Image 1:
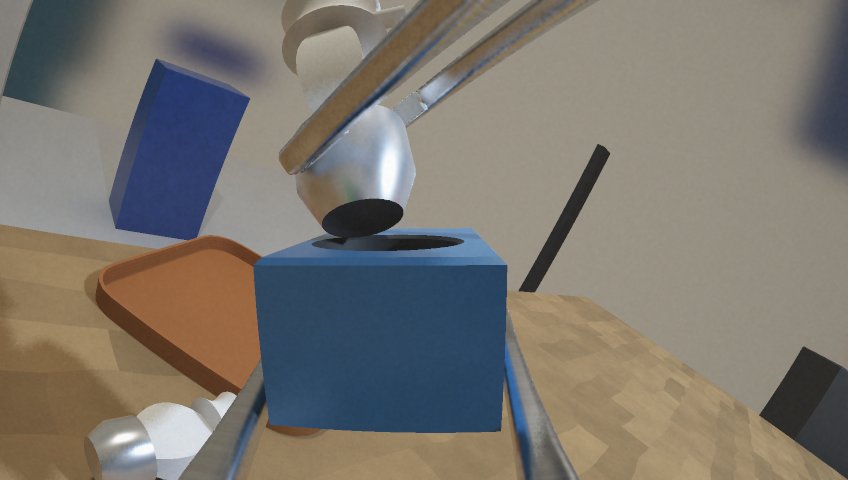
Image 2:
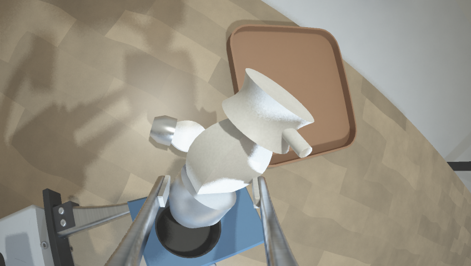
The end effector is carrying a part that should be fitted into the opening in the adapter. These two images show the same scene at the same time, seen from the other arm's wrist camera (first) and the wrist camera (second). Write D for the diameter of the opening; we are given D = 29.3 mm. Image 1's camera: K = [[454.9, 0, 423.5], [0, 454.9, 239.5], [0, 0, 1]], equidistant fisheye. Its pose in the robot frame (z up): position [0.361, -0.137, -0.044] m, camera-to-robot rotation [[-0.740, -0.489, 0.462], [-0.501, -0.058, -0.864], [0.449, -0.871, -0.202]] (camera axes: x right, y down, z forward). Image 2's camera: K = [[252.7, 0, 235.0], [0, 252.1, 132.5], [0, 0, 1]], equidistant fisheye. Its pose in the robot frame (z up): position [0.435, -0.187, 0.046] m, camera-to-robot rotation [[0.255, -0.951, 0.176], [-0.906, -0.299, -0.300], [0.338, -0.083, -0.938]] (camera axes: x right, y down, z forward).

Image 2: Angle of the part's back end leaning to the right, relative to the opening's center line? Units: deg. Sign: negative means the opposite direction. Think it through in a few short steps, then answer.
Tip at [187, 212]
50 mm back along its center line: [253, 128]
If it were straight, that would be at [206, 163]
The difference has a component of 52.5 px to the right
At about 3.17 px/mm, that's 52.5 / 3.17 = 16.6 mm
Its back end leans asin(16.6 / 50) = 19° that way, so its tip points to the left
=> 19

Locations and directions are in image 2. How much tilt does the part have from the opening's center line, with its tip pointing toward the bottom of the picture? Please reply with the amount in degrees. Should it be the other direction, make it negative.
23

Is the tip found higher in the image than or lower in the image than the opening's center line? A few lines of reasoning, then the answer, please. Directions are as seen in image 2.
Tip at [187, 212], opening at [188, 225]
Gap along the axis ≈ 4.4 mm
Pushed straight in, it lands at [186, 214]
Its miss has a component of 10.2 px toward the top of the picture
Scale that way ≈ 2.07 px/mm
Offset = 10.2 / 2.07 = 4.9 mm
=> higher

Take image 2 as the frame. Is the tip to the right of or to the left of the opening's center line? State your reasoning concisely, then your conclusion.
Tip at [187, 212], opening at [188, 225]
Gap along the axis ≈ 4.4 mm
Pushed straight in, it lands at [186, 214]
Its miss has a component of 3.3 px to the left
Scale that way ≈ 2.17 px/mm
Offset = 3.3 / 2.17 = 1.5 mm
=> left
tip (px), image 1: [362, 219]
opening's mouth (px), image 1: [387, 241]
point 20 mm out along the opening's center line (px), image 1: [386, 142]
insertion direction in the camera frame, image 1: [0.01, 0.99, 0.10]
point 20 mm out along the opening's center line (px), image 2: [194, 214]
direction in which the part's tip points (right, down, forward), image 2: [-0.56, 0.73, 0.39]
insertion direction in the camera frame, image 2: [-0.28, 0.54, 0.79]
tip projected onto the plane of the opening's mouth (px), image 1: [363, 241]

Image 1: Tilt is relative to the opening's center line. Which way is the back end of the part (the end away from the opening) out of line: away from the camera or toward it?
Away from the camera

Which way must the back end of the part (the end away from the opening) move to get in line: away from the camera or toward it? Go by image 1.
Toward it
